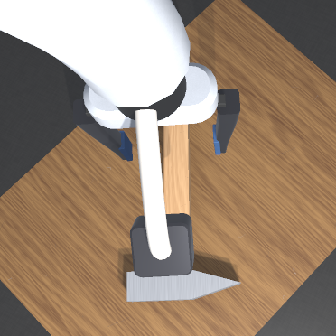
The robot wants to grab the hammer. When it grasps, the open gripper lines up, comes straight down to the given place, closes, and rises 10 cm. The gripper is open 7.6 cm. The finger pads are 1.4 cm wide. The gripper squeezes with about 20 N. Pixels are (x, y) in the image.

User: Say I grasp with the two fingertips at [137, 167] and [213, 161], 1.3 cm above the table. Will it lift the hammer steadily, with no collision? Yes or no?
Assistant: No
